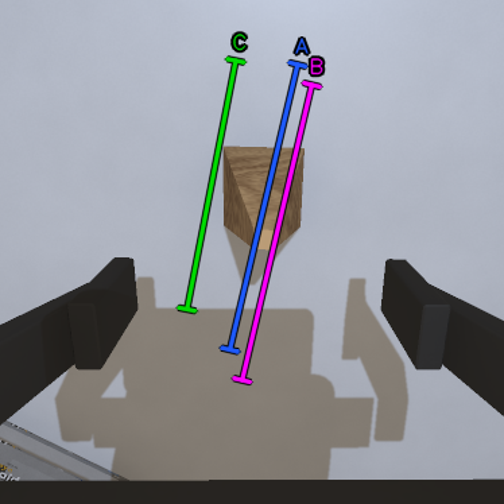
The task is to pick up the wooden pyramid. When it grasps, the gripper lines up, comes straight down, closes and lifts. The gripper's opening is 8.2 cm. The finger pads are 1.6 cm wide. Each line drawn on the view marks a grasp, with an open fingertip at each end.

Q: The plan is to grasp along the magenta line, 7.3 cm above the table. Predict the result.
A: It's held firmly, and lifts cleanly.
